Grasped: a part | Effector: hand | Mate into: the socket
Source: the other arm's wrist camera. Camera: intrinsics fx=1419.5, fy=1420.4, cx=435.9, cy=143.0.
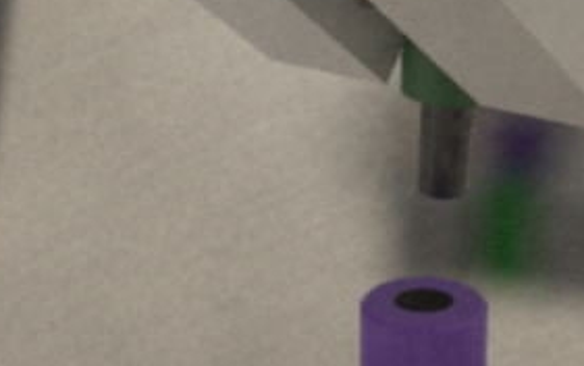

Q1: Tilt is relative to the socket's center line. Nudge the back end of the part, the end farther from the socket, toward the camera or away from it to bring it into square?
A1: Away from it
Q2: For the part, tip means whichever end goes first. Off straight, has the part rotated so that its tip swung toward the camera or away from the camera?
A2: Away from the camera
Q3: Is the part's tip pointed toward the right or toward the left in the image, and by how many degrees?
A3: Toward the left, 3°
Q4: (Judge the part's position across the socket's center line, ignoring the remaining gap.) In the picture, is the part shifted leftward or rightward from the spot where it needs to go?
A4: It's shifted rightward.
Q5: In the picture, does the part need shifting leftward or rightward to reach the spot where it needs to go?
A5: It needs shifting leftward.
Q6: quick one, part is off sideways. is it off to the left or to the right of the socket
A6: to the right
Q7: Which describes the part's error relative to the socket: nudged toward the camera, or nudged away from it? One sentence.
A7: It's nudged away from the camera.
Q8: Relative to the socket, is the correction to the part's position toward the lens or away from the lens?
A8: Toward the lens
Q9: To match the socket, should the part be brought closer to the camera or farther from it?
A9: Closer
